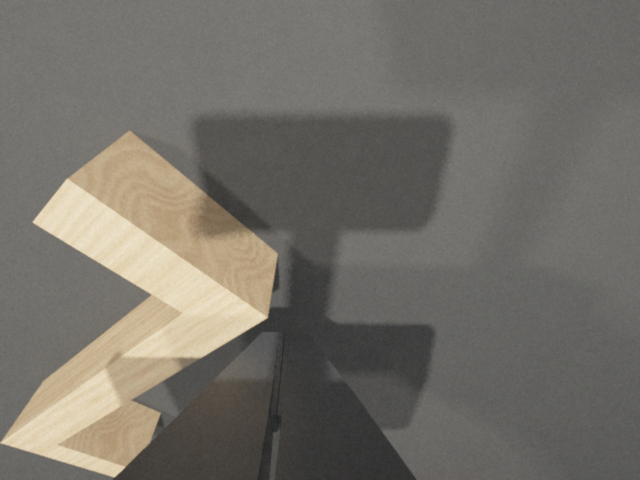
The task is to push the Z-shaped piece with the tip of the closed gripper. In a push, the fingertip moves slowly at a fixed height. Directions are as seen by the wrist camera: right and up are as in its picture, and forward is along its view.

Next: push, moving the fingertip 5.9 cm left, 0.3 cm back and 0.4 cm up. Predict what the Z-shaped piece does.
It slides, and turns counterclockwise by about 25° (seen from above).
